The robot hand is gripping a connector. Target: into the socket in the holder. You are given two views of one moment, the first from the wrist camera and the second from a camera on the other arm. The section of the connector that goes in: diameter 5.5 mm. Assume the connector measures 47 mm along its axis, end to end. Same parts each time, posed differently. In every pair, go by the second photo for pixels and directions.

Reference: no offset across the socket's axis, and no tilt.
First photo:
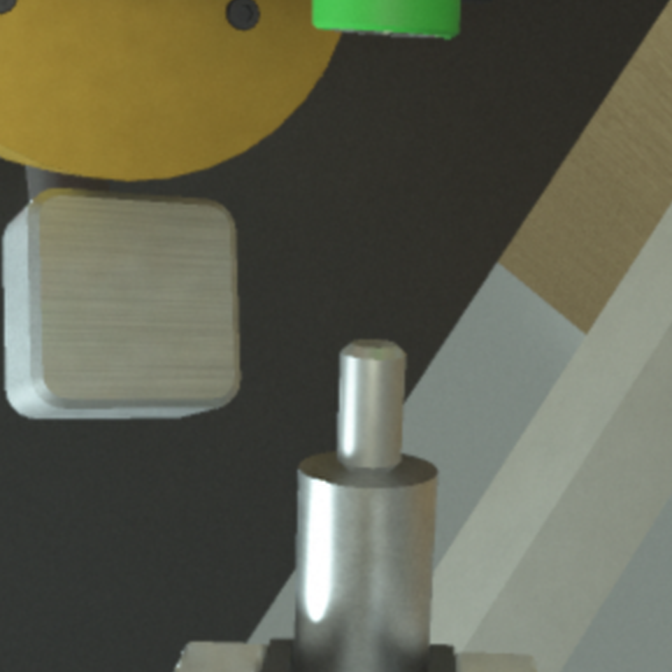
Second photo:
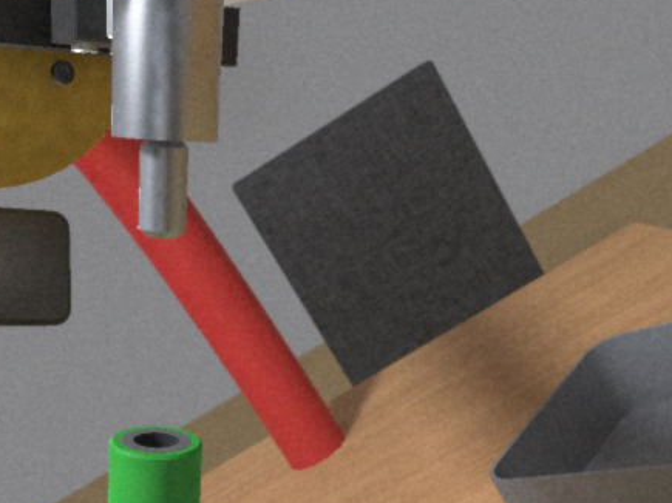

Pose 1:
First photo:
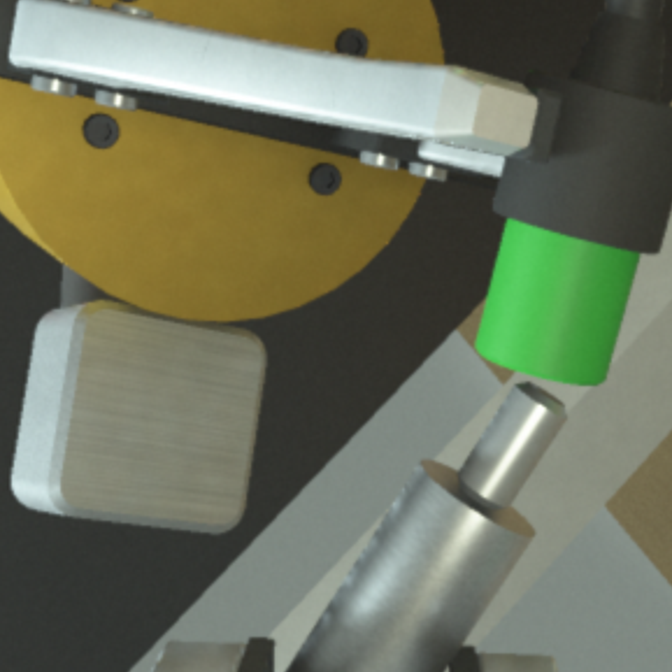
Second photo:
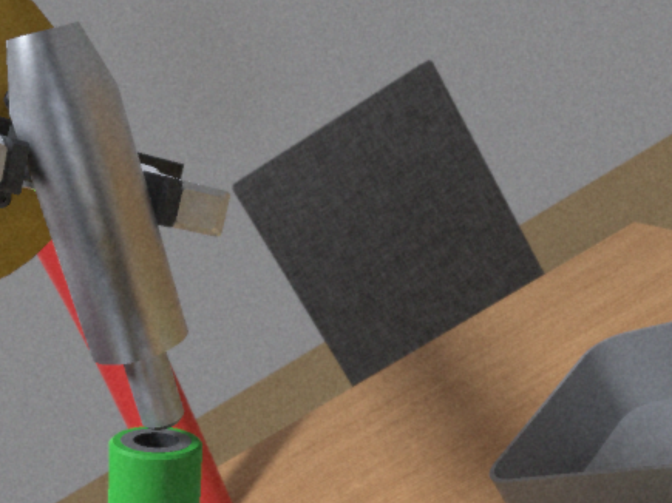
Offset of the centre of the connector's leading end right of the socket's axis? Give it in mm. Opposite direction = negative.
1.0

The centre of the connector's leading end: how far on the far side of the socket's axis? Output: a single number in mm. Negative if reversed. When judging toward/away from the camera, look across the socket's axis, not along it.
0.6

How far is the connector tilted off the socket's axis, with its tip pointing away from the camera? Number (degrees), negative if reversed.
5.9
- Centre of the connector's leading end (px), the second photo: [164, 422]
